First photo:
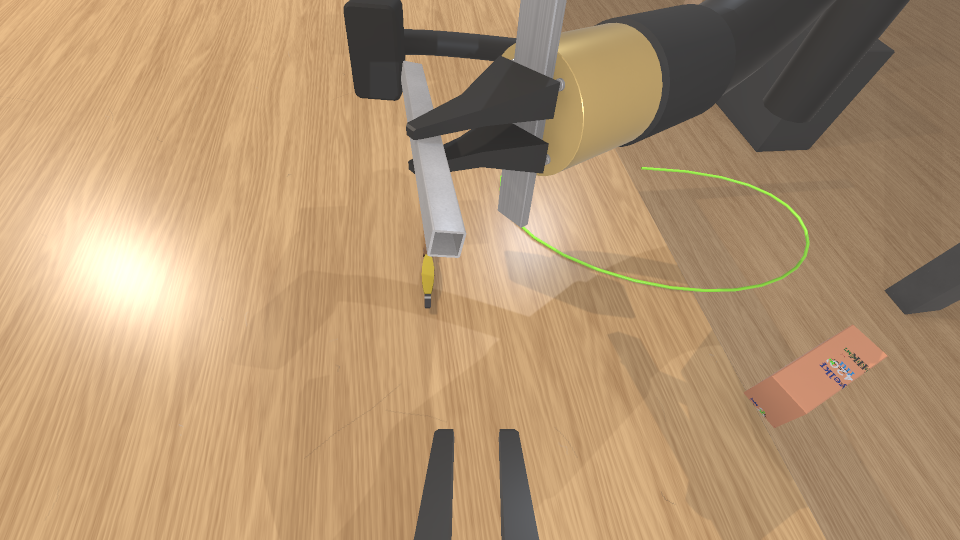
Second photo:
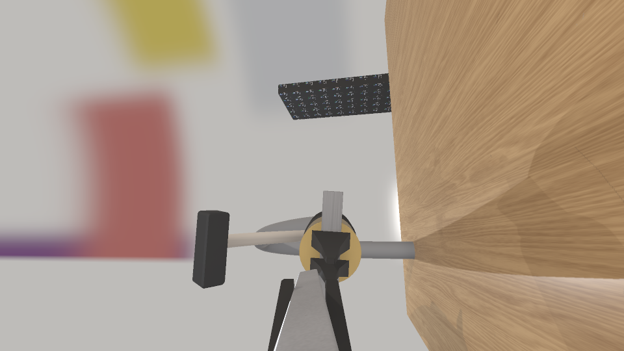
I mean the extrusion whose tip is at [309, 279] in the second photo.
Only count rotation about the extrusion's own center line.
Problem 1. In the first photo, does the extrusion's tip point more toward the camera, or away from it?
Toward
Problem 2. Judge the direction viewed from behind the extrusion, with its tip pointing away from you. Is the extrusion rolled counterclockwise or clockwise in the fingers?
Counterclockwise
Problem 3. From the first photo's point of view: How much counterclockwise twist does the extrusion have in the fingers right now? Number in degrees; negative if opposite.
-11
